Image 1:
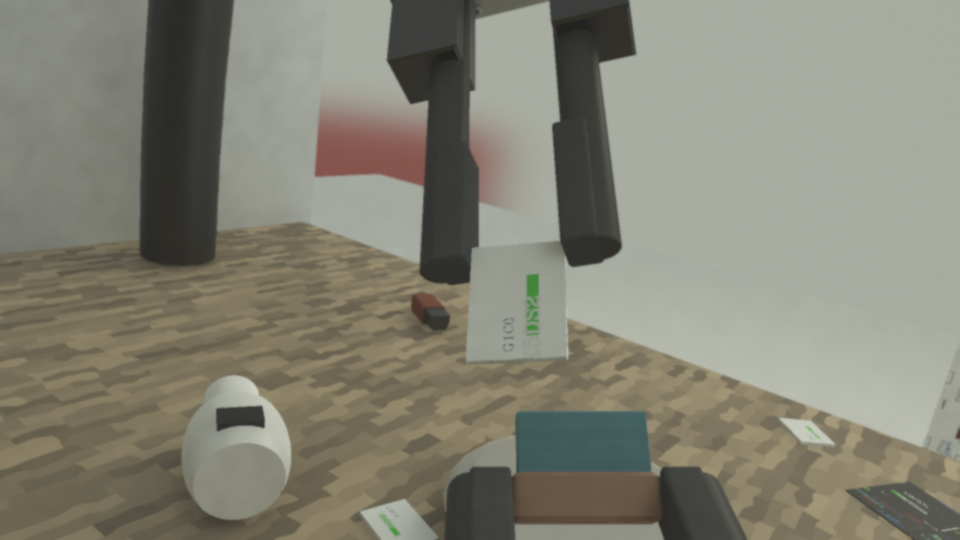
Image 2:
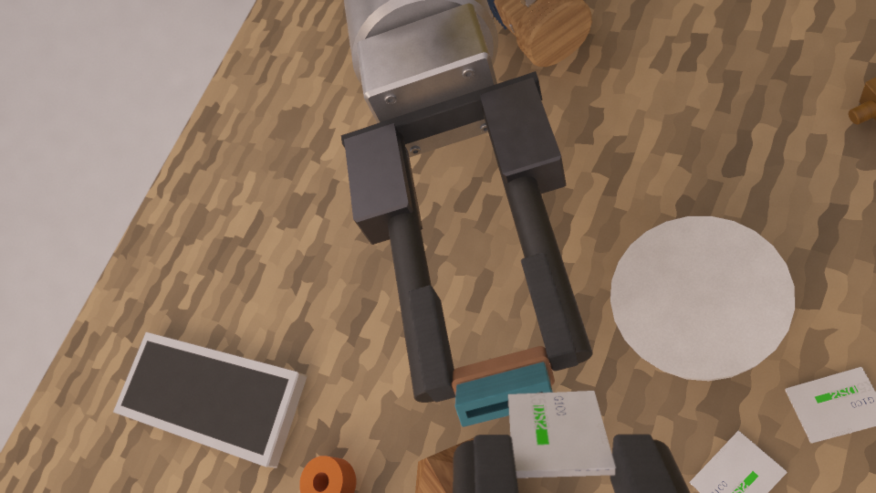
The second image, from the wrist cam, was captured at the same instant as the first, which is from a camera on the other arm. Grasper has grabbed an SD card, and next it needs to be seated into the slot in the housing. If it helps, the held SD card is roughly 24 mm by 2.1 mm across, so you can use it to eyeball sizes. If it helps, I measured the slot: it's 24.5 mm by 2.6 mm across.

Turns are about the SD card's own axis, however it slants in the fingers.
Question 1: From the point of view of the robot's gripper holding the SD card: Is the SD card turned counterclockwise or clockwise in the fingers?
Counterclockwise

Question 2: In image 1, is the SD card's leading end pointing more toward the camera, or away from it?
Toward

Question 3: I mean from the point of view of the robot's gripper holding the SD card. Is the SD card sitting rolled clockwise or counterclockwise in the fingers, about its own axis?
Counterclockwise

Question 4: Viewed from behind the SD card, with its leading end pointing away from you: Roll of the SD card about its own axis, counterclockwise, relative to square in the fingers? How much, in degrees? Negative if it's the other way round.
4.3

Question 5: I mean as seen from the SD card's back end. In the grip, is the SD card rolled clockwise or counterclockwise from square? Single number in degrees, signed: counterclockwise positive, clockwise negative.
4.3
